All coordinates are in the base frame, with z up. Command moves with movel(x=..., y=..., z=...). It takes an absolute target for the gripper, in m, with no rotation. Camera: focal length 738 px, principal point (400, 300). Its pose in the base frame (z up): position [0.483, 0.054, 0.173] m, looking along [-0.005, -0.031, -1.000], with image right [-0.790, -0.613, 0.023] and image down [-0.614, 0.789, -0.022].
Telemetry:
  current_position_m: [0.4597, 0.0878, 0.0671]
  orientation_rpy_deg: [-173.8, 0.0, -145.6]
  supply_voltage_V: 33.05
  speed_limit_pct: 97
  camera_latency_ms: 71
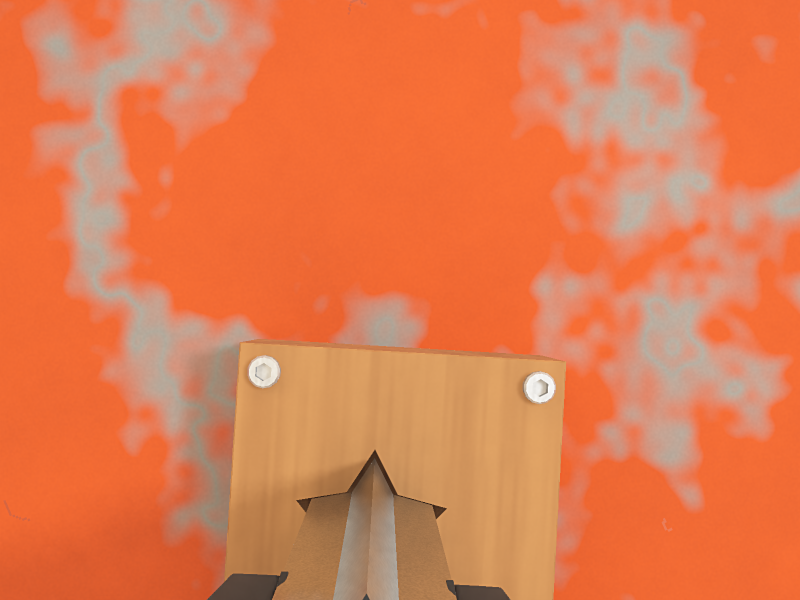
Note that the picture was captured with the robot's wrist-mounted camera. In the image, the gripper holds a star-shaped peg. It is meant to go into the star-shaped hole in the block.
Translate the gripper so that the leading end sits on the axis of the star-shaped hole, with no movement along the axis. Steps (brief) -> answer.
Now at [0.4597, 0.0878, 0.0671]
Move by [-0.0008, 0.0013, 0.0000]
x: 0.4597 - 0.0008 = 0.4589
y: 0.0878 + 0.0013 = 0.0891
z: 0.0671 + 0.0000 = 0.0671
=> movel(x=0.4589, y=0.0891, z=0.0671)
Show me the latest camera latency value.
71 ms
